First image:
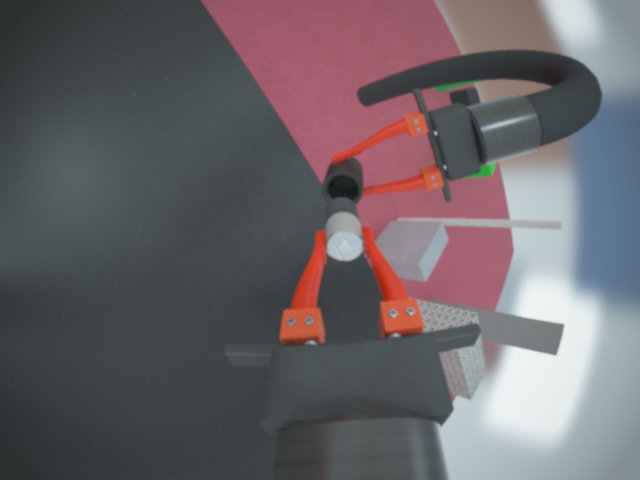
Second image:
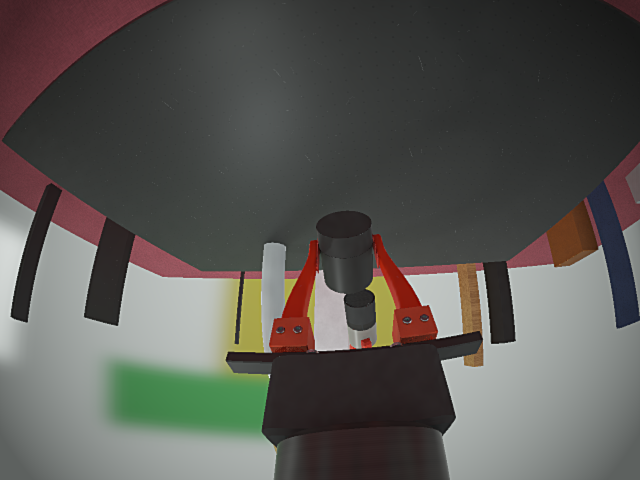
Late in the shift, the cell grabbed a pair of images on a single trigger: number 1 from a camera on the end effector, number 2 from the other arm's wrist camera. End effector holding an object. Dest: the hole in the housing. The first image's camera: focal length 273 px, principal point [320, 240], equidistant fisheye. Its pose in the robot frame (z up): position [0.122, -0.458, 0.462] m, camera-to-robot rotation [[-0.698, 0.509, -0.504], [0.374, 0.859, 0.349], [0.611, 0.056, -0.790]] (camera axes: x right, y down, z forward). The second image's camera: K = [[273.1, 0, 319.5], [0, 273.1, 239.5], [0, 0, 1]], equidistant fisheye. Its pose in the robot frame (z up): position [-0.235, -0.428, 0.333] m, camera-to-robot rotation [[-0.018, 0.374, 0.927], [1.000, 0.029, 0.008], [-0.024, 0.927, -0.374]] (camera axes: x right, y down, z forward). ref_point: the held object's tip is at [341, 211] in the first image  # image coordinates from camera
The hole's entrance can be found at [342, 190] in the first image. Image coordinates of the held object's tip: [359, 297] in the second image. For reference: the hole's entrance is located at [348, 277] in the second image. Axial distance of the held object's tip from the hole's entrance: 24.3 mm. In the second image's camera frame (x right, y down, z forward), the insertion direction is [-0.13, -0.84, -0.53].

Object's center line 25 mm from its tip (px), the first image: [342, 227]
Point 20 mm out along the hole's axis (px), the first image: [340, 201]
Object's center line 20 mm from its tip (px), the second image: [360, 315]
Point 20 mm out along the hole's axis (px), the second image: [350, 296]
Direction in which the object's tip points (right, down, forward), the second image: [-0.15, -0.90, -0.41]
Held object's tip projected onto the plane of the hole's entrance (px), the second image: [357, 275]
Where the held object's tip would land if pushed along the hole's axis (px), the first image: [343, 198]
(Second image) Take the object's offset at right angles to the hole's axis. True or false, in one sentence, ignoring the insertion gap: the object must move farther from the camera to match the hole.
False, it must not move farther from the camera.
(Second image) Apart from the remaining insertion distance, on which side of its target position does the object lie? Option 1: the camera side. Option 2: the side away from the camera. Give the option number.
2
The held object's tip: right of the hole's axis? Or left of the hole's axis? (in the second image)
Right
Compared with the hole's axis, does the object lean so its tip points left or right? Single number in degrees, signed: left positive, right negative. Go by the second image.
2
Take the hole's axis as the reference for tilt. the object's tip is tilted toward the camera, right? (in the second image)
no
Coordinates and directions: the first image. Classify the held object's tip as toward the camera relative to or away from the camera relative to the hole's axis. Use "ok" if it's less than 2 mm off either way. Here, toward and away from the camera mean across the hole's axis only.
Away
